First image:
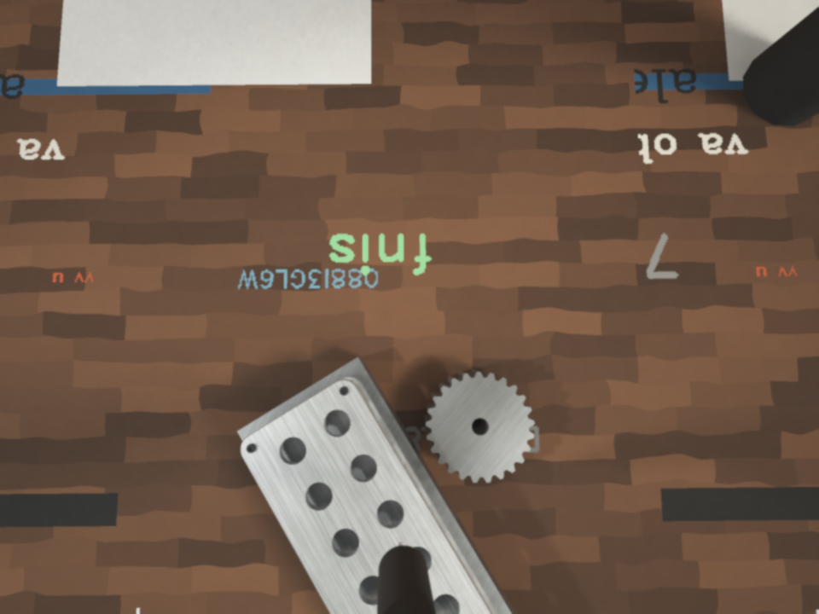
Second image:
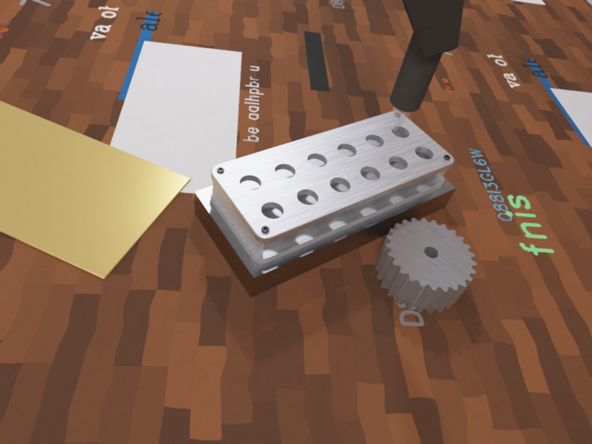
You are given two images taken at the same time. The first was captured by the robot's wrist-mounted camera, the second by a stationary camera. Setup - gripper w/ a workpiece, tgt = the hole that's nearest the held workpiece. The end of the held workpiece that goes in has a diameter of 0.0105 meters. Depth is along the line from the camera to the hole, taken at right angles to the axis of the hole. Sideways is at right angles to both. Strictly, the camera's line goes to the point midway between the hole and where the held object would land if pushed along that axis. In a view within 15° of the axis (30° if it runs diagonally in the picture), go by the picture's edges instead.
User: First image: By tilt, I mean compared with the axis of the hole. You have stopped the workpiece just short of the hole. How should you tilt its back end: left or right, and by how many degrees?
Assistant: Left, 3°
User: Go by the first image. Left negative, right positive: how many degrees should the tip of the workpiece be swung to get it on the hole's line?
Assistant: 3°
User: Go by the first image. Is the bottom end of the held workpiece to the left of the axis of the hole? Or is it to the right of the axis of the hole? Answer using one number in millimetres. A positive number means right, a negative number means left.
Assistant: 5.1
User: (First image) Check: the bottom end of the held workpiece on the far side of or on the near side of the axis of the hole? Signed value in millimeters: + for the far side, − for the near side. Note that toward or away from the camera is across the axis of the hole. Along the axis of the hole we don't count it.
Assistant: -2.5
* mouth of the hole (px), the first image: (390, 514)
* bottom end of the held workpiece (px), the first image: (400, 545)
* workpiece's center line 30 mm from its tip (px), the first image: (404, 591)
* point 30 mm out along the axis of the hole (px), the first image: (386, 543)
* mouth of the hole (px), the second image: (370, 173)
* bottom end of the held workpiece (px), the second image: (394, 129)
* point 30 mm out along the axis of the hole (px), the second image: (385, 132)
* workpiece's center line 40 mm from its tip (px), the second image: (420, 62)
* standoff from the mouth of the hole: 36.2 mm
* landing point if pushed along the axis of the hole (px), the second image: (374, 179)
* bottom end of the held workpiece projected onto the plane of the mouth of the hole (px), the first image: (402, 509)
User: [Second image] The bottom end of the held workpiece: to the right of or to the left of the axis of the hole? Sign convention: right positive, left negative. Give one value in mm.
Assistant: 3.9
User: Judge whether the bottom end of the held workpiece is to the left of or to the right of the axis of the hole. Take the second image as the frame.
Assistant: right
